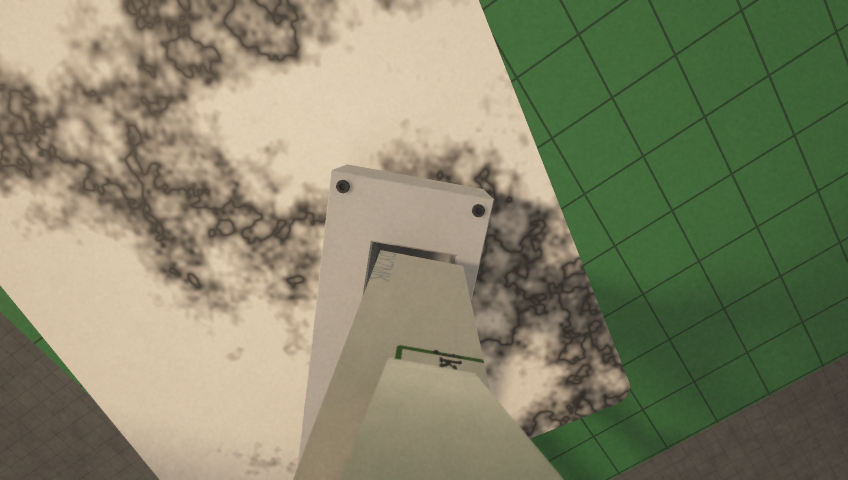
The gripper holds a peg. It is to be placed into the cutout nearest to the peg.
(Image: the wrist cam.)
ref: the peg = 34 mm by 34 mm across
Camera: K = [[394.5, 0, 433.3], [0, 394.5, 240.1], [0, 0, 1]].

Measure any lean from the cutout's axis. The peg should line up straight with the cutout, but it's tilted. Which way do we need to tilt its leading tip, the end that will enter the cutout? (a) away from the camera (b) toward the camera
a

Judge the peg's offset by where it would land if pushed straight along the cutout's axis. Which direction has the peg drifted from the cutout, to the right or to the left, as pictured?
It has drifted to the right.
